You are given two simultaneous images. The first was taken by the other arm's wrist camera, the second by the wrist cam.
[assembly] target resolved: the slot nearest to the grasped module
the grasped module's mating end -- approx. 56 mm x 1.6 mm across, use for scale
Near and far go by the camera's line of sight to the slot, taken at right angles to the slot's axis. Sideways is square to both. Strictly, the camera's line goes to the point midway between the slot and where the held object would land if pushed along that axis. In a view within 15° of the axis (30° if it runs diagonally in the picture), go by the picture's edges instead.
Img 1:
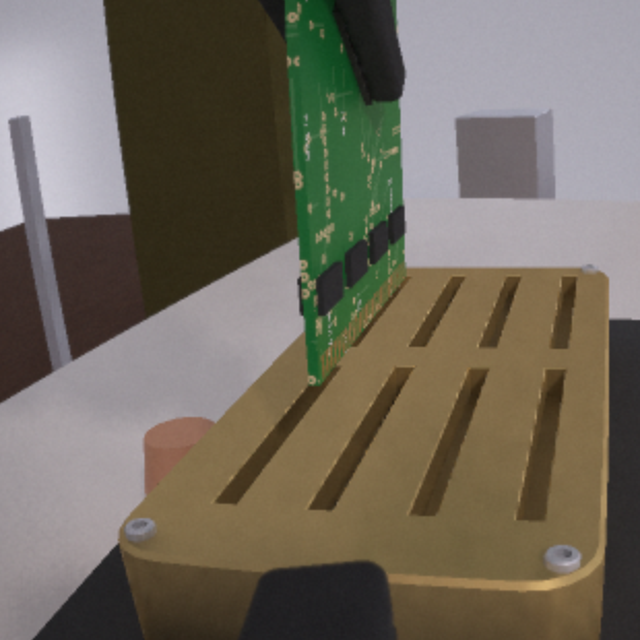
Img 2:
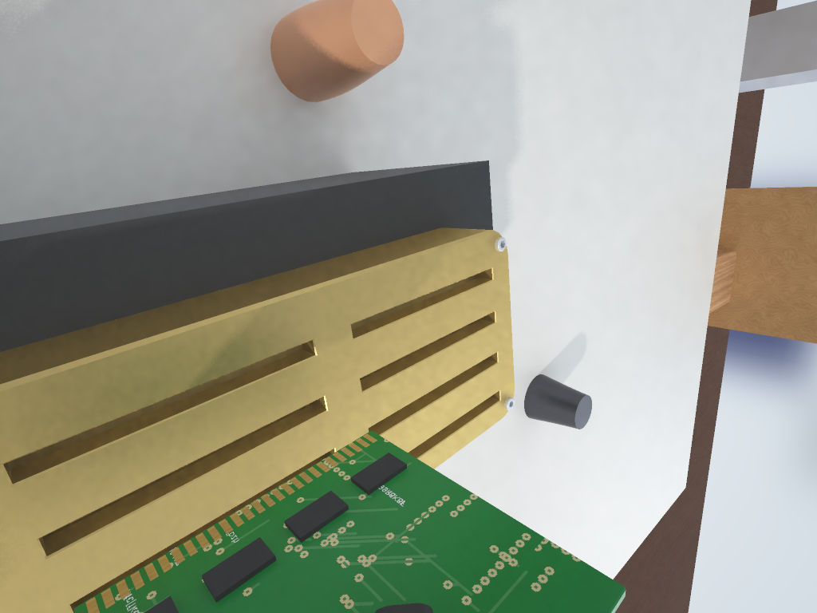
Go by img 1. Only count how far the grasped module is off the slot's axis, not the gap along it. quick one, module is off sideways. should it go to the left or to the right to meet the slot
to the left

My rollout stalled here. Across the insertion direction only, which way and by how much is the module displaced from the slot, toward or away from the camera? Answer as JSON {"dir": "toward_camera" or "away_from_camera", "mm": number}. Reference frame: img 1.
{"dir": "away_from_camera", "mm": 0.7}

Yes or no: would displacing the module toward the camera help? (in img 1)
Yes

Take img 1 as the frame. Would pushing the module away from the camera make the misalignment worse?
Yes

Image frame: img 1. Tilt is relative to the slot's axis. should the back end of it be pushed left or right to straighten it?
left

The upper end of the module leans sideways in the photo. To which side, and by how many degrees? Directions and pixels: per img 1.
Right, 2°

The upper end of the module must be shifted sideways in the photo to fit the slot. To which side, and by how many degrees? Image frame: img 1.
Left, 2°
